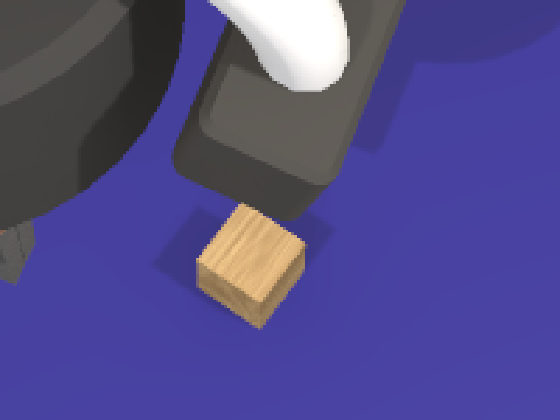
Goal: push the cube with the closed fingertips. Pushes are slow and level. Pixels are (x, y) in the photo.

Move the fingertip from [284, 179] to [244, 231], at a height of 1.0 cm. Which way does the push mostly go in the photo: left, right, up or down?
down

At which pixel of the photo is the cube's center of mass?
[251, 265]

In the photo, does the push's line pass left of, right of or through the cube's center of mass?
Left of it

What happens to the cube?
It slides, and turns counterclockwise by about 25° (seen from above).
